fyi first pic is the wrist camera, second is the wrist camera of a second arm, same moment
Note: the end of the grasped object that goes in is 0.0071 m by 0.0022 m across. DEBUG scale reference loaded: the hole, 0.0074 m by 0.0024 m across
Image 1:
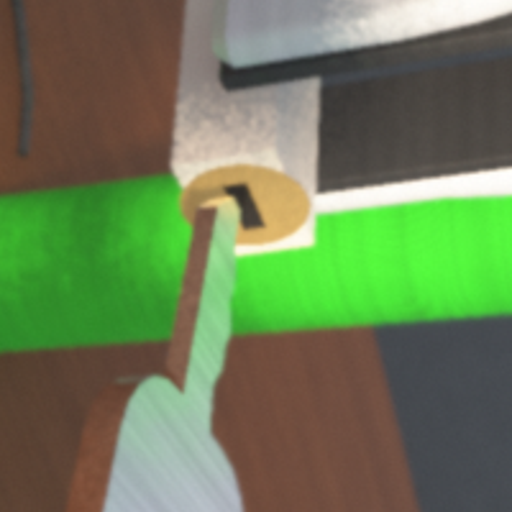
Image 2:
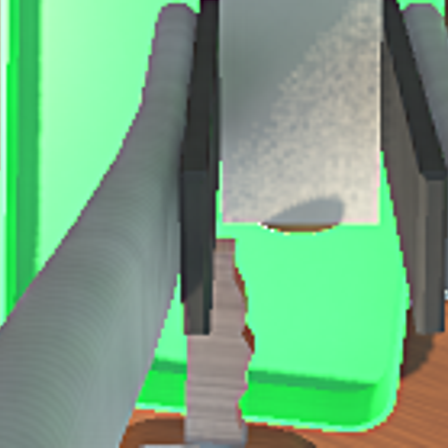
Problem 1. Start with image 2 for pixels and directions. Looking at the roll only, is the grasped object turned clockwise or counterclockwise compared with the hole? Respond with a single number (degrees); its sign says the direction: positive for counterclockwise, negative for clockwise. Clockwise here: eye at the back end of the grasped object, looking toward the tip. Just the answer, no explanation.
4
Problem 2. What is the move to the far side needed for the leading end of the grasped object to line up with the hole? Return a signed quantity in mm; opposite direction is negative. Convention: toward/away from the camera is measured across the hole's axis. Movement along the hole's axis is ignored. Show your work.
Image 2: tip at (224, 245), hole at (298, 190)
Image 1: tip at (225, 205), hole at (245, 206)
Let g be the gap along the axis, d the offset away from image 2's camera, and s the offset to the right in image 2
s ≈ -7.5 mm
In image 2 it looks 5.1 mm out along the axis: 0.83 g - 0.56 d - 0.02 s = 5.1
In image 1 it looks -1.8 mm across the axis (right is positive): -0.95 d + 0.32 s = -1.8
Solving: g = 5.5 mm, d = -0.6 mm
=> 0.6
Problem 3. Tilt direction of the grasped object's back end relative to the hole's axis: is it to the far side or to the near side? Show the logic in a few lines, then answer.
Tip at (224, 245)
20 mm back along its center line: (219, 405)
If it were straight, that would be at (226, 418)
The difference has a component of 12.6 px to the far side
At about 7.91 px/mm, that's 12.6 / 7.91 = 1.6 mm
Its back end leans asin(1.6 / 20) = 5° that way, so its tip points to the near side
=> Far side
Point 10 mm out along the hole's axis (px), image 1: (239, 289)
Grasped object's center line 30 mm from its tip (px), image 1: (174, 486)
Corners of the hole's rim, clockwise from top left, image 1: (222, 185), (246, 181), (266, 226), (243, 230)
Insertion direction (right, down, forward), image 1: [0.07, -0.90, 0.43]
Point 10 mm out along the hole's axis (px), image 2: (298, 279)
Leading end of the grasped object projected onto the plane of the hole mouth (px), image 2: (224, 194)
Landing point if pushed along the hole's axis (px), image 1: (228, 157)
